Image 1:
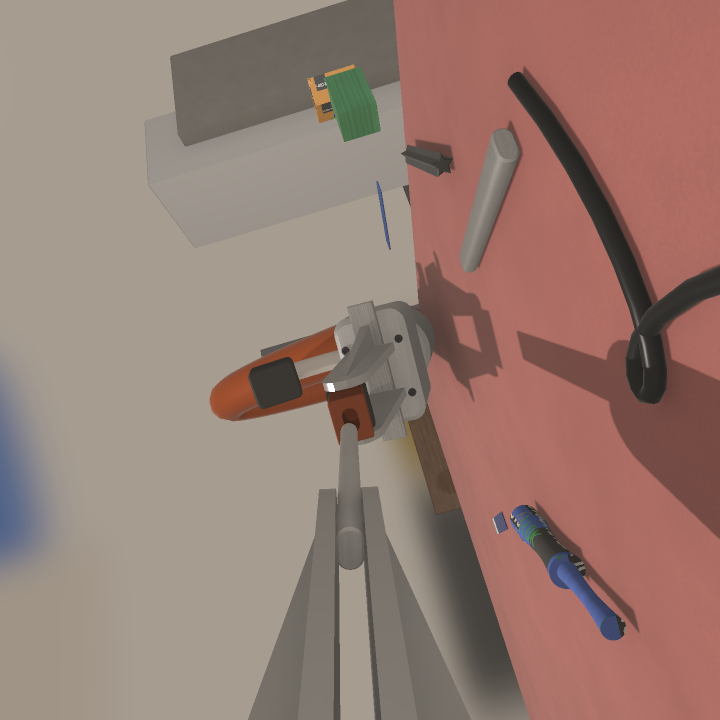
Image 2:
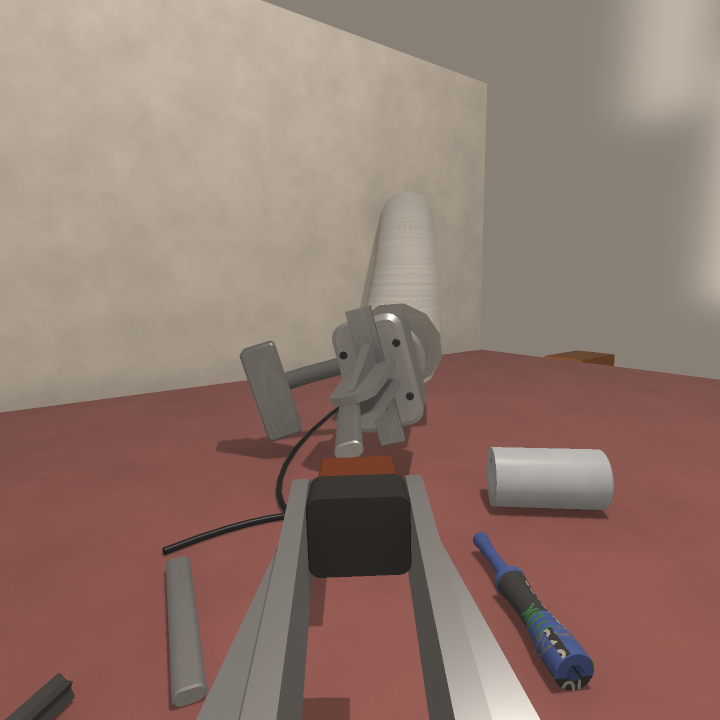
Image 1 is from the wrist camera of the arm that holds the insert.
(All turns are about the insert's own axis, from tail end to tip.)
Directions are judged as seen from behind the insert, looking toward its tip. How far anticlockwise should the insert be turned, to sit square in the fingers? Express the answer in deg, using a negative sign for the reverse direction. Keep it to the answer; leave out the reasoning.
0.0

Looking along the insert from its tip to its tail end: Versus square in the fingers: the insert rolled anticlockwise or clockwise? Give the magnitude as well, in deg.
0.0 degrees
